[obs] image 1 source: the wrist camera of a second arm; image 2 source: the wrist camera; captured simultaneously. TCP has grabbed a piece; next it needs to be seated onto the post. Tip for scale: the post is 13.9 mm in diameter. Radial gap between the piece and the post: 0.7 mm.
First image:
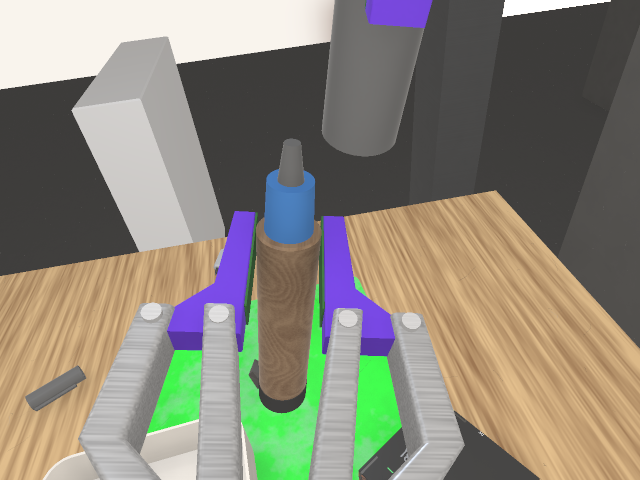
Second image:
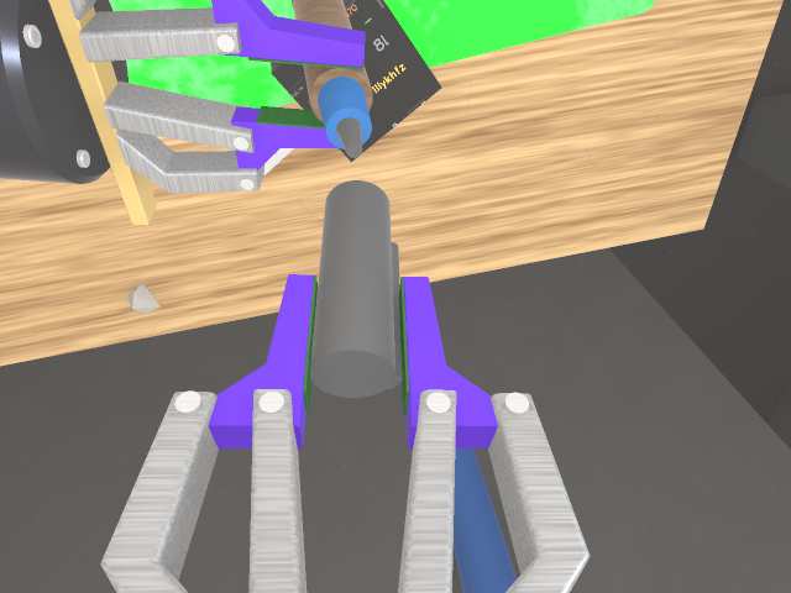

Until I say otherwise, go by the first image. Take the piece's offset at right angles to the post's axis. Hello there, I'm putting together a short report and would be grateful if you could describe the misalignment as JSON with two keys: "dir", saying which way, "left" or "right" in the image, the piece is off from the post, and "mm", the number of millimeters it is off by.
{"dir": "right", "mm": 16}
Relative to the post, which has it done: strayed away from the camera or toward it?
away
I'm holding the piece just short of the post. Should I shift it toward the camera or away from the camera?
I should shift it toward the camera.
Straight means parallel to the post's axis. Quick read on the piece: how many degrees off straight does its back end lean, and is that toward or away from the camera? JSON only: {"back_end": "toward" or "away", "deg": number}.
{"back_end": "toward", "deg": 9.3}
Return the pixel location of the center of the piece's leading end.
(358, 134)
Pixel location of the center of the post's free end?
(292, 142)
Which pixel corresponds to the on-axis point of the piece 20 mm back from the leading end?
(373, 51)
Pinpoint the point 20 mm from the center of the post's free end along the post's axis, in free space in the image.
(295, 55)
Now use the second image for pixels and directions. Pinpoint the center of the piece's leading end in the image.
(357, 206)
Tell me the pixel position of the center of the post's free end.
(354, 151)
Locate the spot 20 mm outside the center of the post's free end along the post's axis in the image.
(366, 199)
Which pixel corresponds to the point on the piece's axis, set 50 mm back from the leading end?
(353, 352)
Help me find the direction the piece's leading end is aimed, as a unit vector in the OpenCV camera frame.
[-0.03, -0.76, 0.65]
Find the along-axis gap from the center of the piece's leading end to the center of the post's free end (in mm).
3 mm
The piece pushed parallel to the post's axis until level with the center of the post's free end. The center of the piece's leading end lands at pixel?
(356, 200)
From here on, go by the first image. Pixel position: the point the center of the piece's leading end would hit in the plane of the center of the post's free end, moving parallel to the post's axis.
(357, 144)
